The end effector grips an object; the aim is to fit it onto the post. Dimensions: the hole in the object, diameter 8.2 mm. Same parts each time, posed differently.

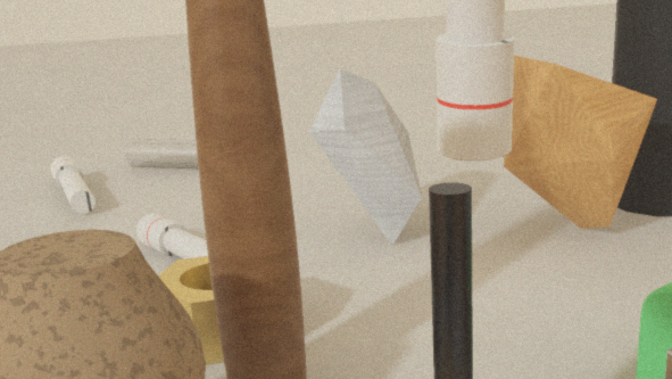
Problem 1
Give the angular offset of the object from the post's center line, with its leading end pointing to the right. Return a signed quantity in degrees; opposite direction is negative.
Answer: -1

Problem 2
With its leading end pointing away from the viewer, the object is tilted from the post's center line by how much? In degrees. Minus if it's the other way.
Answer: +4
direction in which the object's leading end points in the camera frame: [0.01, 0.88, 0.47]

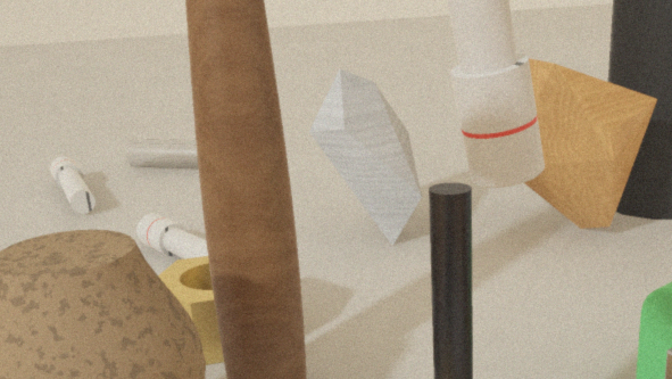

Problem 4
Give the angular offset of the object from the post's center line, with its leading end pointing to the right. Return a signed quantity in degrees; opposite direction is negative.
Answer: +10

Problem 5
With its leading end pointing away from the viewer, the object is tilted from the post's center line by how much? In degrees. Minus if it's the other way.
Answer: +6
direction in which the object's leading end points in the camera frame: [0.20, 0.85, 0.48]

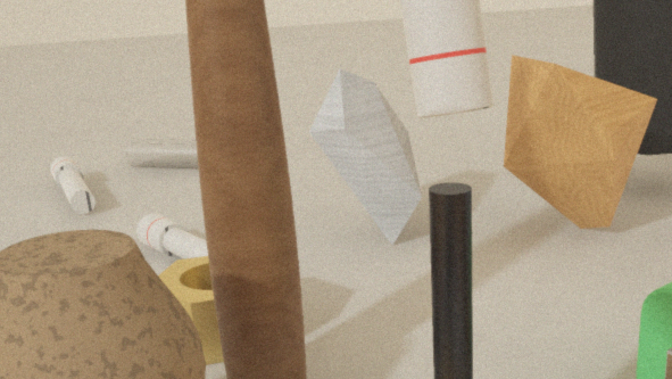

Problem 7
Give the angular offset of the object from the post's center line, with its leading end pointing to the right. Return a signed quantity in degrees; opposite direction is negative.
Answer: +7

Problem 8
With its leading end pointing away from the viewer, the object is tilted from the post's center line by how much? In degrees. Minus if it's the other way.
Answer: -10
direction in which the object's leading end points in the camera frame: [0.15, 0.96, 0.24]

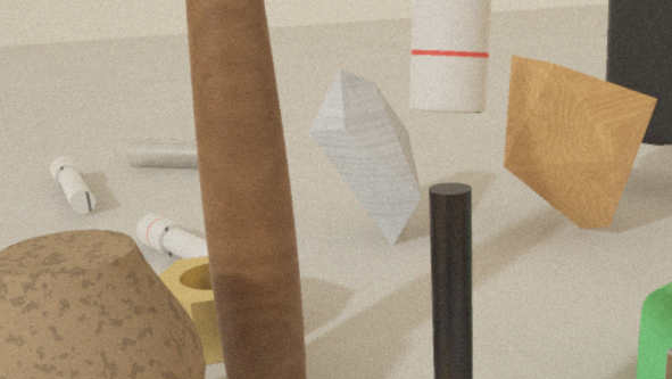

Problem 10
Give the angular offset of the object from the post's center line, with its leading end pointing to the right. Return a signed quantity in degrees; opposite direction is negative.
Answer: -3

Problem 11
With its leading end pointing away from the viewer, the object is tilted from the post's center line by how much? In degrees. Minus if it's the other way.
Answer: -9
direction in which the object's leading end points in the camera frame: [-0.04, 0.96, 0.27]

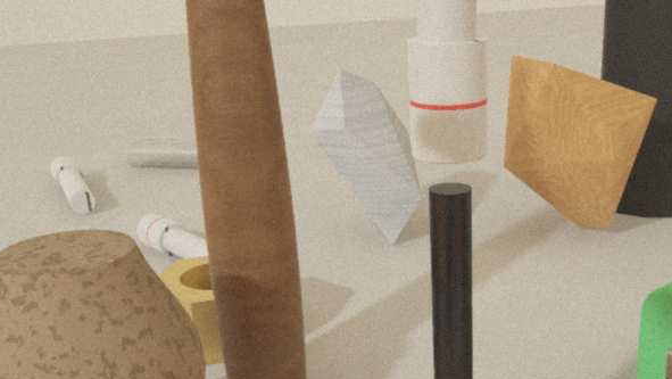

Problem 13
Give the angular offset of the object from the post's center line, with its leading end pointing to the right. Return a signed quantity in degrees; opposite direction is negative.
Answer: 0

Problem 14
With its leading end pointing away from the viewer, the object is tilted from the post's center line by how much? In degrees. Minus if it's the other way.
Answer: 0
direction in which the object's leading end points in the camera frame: [0.02, 0.91, 0.41]

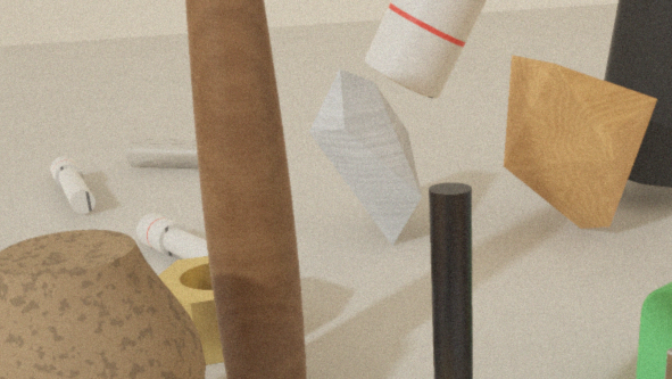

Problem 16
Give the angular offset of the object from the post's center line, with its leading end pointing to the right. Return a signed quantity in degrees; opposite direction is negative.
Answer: -28

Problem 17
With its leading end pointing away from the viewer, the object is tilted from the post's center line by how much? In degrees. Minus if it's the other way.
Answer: -2
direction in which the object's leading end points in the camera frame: [-0.45, 0.83, 0.32]

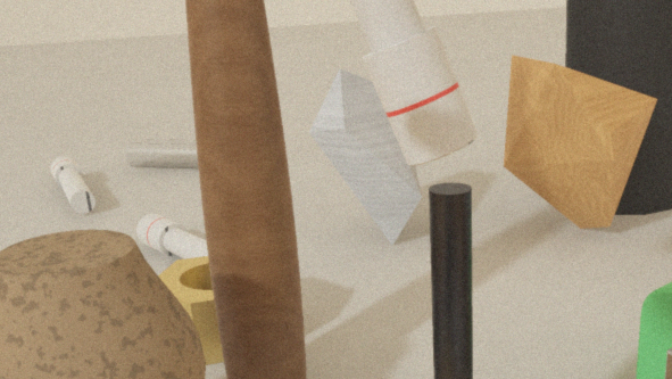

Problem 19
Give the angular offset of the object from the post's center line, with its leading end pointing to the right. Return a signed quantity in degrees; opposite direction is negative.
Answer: +21

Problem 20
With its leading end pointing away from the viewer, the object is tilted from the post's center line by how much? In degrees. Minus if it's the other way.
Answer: -4
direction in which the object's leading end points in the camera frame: [0.38, 0.87, 0.32]

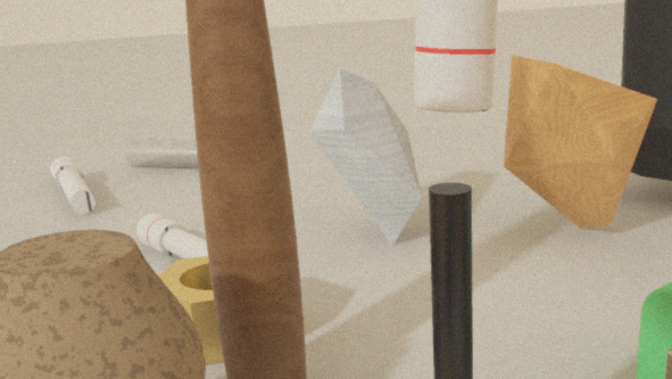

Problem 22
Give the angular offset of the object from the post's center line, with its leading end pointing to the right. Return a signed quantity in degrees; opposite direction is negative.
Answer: -3

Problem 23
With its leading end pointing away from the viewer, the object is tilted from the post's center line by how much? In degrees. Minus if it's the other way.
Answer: -4
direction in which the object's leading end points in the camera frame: [-0.03, 0.94, 0.34]
